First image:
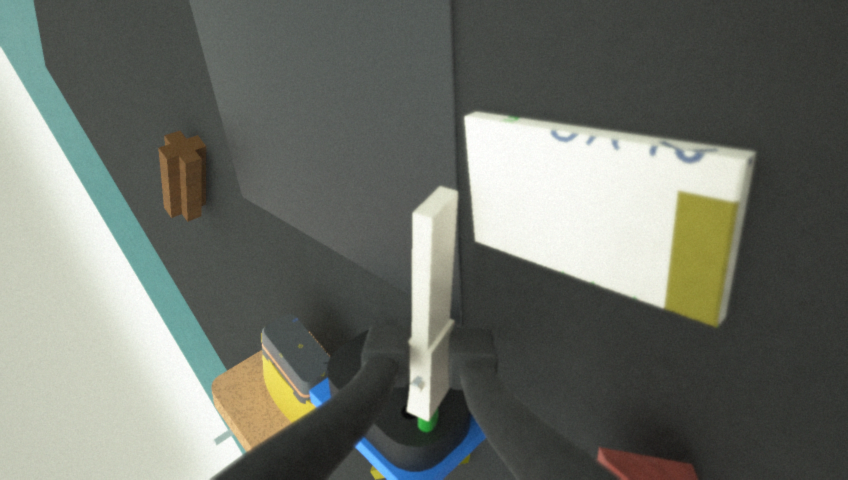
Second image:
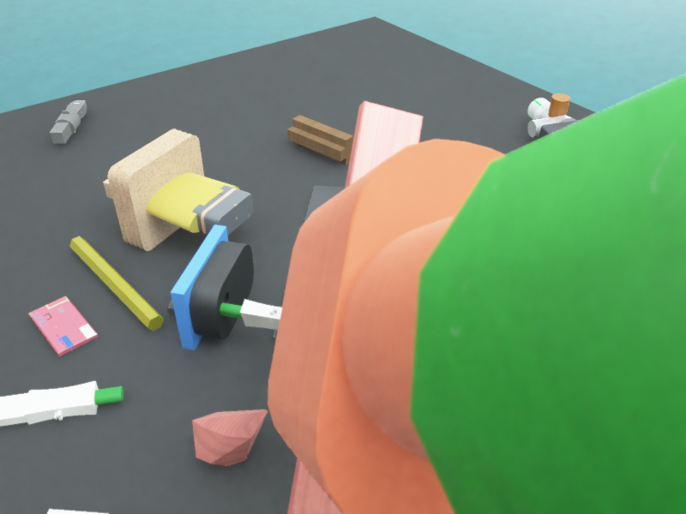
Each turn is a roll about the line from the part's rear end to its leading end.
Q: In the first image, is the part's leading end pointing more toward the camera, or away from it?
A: away
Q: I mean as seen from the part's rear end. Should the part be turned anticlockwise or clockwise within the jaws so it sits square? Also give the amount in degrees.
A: anticlockwise, 26 deg
